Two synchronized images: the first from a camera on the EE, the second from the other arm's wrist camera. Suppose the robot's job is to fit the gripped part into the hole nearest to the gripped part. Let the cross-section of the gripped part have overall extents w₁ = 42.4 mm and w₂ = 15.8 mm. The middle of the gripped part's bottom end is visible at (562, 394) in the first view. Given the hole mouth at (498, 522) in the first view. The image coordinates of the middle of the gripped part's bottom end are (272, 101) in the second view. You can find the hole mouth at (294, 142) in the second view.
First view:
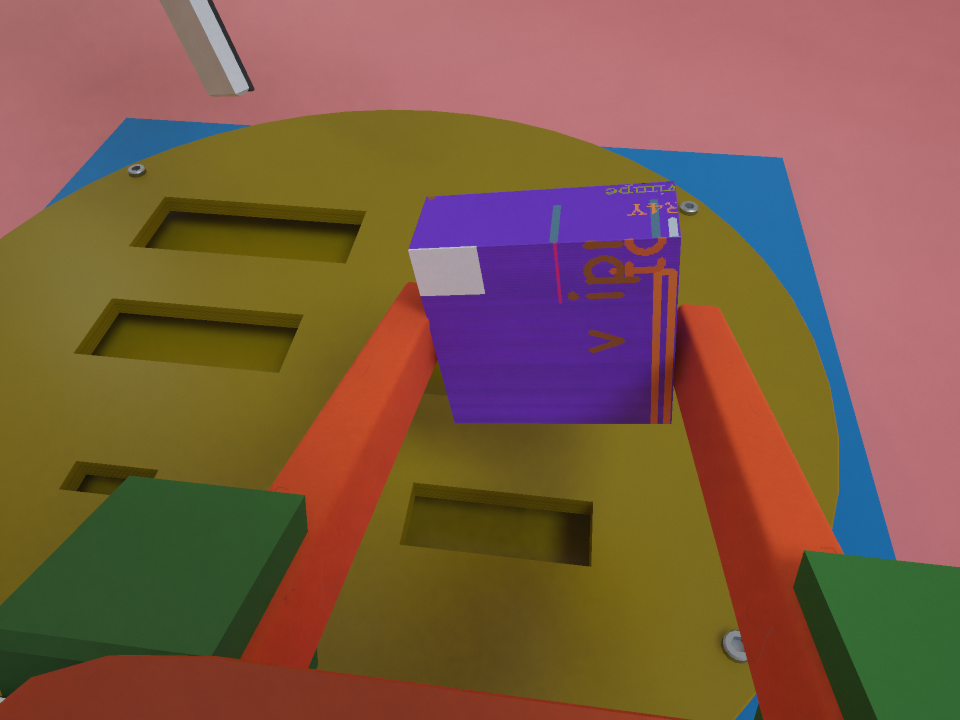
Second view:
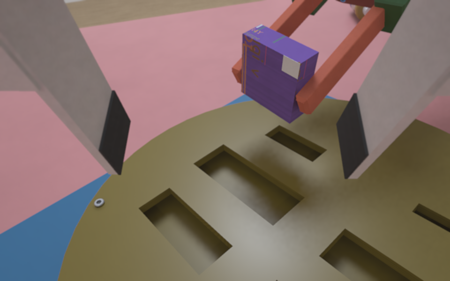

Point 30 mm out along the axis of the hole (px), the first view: (499, 447)
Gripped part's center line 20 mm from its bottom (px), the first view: (554, 321)
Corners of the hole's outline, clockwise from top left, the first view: (413, 482), (593, 501), (591, 566), (399, 544)
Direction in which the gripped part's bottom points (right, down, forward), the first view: [0.15, 0.71, 0.69]
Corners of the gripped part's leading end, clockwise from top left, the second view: (241, 92), (257, 82), (305, 111), (289, 123)
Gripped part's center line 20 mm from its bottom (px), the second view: (275, 76)
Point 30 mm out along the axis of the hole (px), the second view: (296, 107)
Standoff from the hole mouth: 35.0 mm
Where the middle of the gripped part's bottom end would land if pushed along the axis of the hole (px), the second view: (272, 142)
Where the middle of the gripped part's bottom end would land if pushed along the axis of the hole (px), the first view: (551, 487)
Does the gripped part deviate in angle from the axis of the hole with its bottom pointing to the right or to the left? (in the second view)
Left
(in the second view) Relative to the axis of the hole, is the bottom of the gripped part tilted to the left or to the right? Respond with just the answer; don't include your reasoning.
Left
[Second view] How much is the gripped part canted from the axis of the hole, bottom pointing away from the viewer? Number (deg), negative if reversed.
7
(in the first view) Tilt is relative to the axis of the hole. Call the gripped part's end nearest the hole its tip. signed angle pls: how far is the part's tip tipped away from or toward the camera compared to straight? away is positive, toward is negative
-3°
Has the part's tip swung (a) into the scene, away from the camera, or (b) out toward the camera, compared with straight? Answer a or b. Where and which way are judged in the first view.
b
